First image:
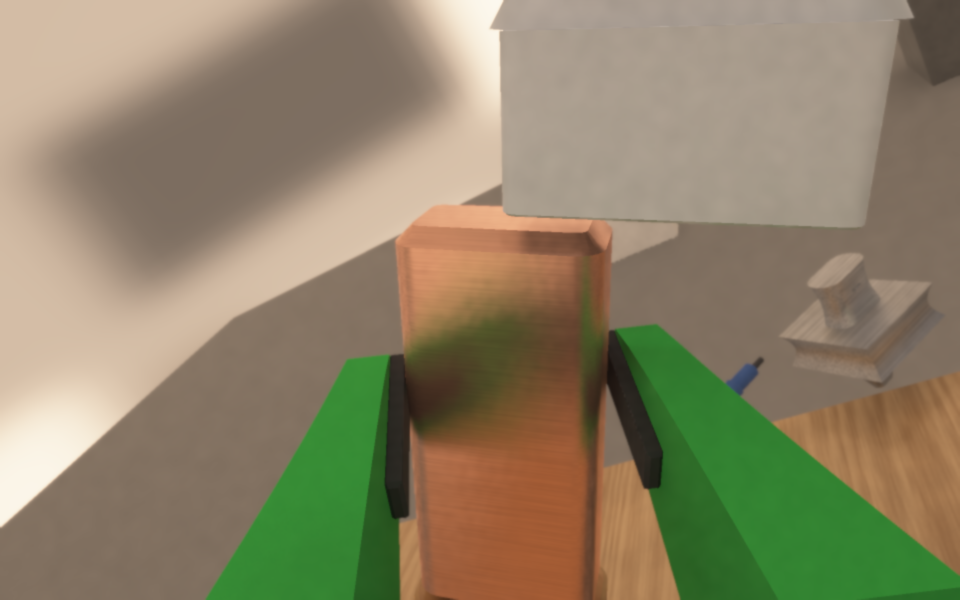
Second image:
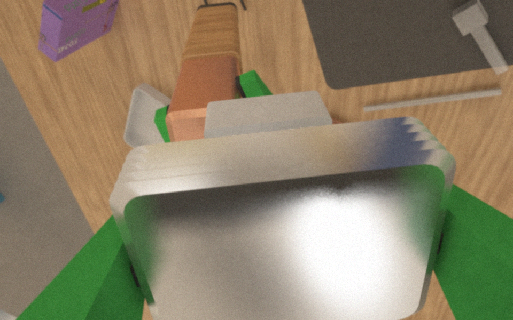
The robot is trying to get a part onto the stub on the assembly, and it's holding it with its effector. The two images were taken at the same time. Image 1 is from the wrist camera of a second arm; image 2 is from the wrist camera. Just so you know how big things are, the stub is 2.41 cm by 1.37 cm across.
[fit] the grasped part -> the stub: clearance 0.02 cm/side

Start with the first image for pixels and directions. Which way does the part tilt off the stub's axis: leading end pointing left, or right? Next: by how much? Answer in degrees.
0 degrees
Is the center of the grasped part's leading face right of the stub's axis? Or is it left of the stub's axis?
Right
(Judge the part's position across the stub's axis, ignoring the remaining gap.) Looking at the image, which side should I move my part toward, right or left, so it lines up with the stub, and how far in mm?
Left, 19 mm
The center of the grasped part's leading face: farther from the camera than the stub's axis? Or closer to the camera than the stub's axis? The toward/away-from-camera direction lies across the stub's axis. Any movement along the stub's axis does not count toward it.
Closer
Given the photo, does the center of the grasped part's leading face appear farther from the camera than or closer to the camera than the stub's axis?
Closer
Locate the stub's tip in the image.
(504, 217)
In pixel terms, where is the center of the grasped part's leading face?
(674, 195)
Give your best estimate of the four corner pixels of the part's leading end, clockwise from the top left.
(541, 170), (824, 176), (868, 231), (499, 217)
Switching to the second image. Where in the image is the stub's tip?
(205, 130)
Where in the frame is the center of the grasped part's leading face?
(265, 129)
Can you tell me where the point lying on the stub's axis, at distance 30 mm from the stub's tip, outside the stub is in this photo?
(199, 187)
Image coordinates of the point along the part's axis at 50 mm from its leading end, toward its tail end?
(285, 248)
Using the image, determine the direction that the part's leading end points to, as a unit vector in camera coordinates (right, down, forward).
[-0.06, -0.54, 0.84]
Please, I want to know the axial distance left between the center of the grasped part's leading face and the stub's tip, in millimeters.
3 mm
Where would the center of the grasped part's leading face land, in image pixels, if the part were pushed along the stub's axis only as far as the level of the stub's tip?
(264, 124)
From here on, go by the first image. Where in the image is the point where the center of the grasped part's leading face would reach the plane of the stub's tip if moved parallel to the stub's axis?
(672, 224)
